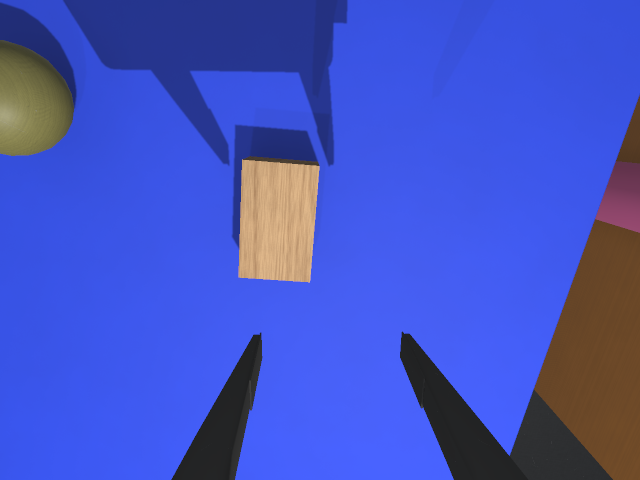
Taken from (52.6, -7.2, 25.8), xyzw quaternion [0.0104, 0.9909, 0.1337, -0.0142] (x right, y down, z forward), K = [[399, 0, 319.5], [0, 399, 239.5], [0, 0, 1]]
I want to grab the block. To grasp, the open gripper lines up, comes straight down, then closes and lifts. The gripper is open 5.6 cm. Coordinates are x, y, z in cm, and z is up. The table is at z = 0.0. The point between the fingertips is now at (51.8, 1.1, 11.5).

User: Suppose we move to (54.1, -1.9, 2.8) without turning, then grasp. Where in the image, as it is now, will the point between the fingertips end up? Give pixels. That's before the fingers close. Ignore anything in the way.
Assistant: (283, 224)

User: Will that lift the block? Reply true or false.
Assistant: true

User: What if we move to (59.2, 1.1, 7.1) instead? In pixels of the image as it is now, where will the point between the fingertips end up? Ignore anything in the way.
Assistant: (179, 304)

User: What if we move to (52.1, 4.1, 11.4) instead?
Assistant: (324, 406)
